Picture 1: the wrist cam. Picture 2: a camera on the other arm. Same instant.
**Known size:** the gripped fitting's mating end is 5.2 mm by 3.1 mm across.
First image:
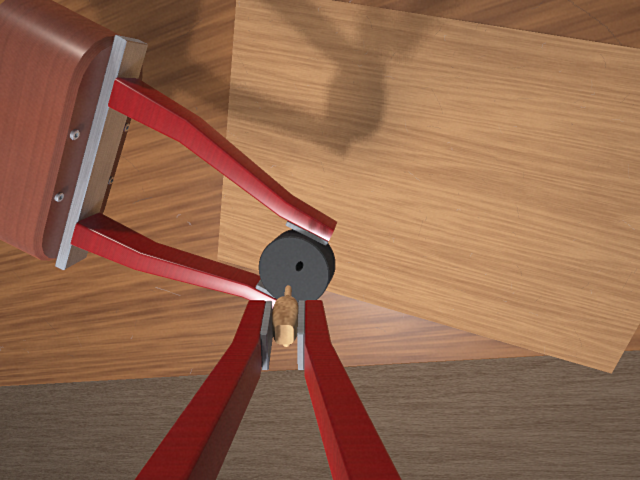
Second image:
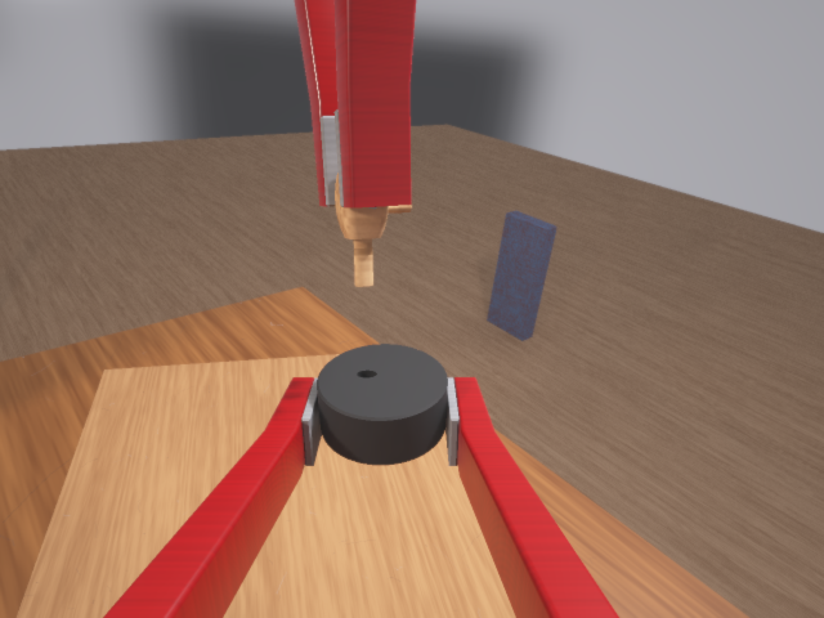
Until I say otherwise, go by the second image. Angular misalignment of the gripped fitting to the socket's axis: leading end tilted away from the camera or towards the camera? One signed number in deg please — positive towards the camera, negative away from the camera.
16
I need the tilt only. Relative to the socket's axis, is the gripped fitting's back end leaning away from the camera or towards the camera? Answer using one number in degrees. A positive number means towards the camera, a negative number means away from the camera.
-16
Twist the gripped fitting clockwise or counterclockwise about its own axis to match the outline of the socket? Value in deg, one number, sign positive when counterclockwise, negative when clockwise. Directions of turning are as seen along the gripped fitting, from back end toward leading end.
-23
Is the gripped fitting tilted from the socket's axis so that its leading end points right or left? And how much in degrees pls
left, 1°
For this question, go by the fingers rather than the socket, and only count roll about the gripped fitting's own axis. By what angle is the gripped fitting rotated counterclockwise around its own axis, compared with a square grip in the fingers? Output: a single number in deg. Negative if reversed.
0
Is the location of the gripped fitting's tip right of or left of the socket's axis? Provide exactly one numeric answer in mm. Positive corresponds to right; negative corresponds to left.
0
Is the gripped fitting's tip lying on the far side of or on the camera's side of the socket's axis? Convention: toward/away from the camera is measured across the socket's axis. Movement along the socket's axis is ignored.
far side
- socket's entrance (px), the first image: (299, 266)
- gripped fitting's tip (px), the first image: (288, 290)
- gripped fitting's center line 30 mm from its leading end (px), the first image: (284, 329)
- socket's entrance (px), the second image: (366, 374)
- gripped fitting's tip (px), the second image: (364, 285)
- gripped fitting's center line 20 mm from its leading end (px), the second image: (362, 211)
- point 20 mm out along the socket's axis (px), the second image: (364, 313)
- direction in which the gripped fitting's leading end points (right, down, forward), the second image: [0.01, 0.98, 0.21]
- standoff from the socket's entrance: 27 mm
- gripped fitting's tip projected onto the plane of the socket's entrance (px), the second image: (367, 368)
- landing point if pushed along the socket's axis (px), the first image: (304, 269)
